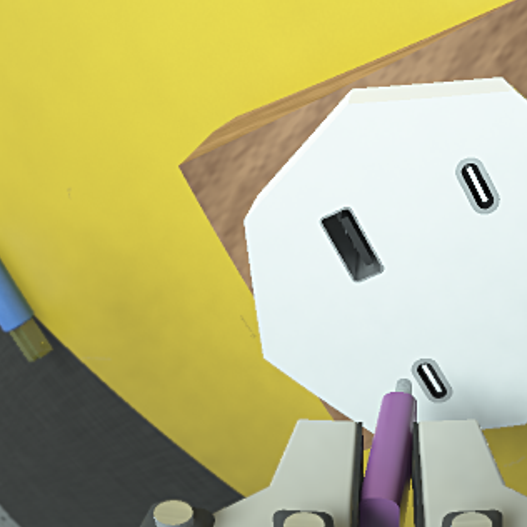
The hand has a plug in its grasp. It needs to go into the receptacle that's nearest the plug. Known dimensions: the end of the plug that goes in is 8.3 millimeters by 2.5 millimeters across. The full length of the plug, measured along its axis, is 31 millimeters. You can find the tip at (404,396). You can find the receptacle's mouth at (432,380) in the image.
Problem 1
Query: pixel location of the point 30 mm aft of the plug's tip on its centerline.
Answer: (380,523)
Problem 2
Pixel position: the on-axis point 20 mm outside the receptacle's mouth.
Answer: (439,446)
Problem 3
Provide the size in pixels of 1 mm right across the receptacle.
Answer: 5.6
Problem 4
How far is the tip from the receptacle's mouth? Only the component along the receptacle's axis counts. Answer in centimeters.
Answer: 1.0 cm
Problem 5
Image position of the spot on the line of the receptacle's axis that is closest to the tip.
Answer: (435,412)
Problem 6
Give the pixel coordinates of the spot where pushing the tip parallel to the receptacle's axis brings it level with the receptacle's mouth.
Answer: (403,365)
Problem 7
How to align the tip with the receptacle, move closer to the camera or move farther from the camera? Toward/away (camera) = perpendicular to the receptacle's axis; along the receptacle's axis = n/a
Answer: Farther
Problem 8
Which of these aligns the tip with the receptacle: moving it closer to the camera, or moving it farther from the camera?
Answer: Farther
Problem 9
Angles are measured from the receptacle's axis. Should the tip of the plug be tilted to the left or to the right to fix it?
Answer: The tip should be tilted to the left.
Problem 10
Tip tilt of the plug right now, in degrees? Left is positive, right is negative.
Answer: -7°
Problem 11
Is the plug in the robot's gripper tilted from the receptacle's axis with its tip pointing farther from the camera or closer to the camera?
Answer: Closer
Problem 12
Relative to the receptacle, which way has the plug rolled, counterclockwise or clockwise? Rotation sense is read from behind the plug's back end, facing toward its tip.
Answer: Clockwise
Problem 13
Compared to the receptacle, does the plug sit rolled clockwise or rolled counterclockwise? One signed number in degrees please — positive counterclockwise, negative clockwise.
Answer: -27
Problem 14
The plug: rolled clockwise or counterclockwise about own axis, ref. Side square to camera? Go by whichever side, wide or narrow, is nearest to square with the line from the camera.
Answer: Counterclockwise
